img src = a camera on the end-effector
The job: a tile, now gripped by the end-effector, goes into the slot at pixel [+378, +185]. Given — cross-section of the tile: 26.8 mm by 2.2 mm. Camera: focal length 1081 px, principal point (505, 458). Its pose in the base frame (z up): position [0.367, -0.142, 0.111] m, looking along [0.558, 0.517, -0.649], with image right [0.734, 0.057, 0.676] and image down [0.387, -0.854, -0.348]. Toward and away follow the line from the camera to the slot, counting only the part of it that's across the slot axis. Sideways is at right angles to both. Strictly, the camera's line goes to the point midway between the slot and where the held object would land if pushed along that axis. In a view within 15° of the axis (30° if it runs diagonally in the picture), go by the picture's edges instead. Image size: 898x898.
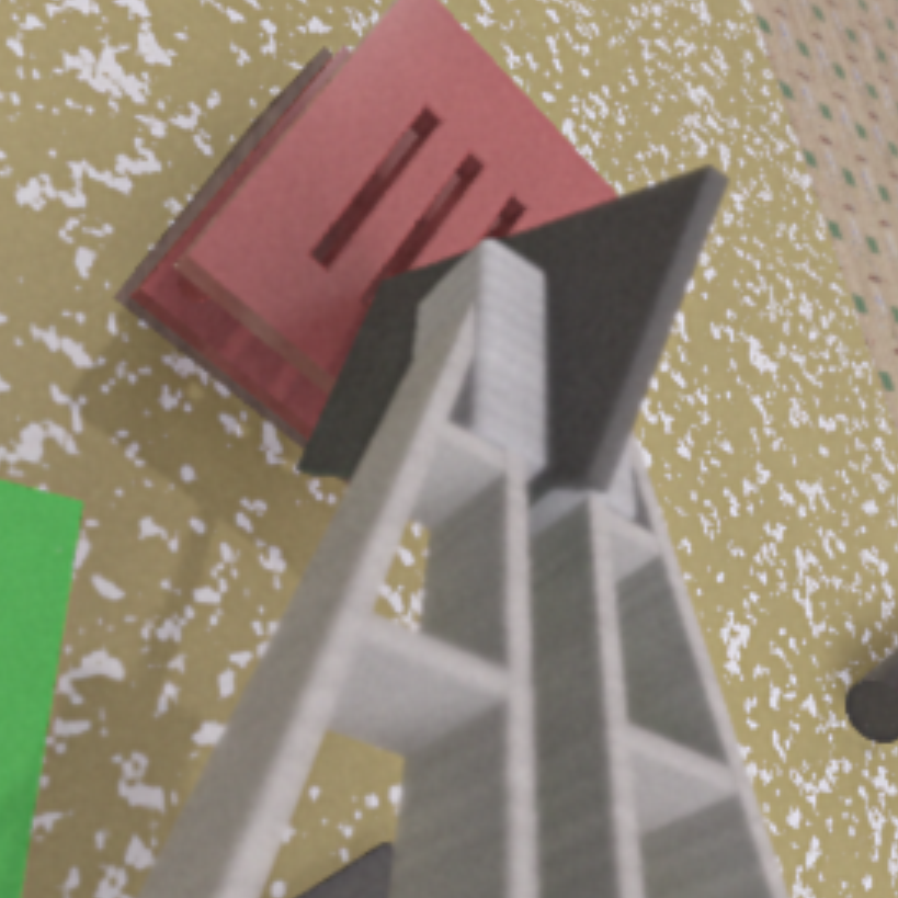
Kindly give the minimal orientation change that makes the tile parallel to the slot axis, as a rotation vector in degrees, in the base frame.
[-2, 1, 0]
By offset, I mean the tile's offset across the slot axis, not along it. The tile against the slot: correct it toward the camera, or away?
away
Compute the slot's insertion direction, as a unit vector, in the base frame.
[0.11, 0.40, -0.91]
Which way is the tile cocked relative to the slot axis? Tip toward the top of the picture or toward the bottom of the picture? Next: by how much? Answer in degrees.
1° up
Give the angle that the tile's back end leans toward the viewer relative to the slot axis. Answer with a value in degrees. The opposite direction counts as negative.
2
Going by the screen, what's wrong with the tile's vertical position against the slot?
It's low
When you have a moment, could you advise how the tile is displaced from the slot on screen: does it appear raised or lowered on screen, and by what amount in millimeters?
Lowered, 20.9 mm
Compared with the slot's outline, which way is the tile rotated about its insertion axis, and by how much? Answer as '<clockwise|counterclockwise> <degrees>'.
counterclockwise 12
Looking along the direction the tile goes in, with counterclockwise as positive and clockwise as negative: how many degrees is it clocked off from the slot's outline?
12°
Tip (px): (346, 376)
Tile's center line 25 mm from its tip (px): (431, 362)
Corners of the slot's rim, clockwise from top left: (427, 105), (442, 120), (327, 269), (310, 254)
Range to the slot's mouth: 14.8 cm
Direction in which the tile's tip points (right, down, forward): [-0.49, 0.00, 0.87]
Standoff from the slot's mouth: 2.1 mm
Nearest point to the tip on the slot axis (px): (385, 181)
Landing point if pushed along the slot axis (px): (339, 378)
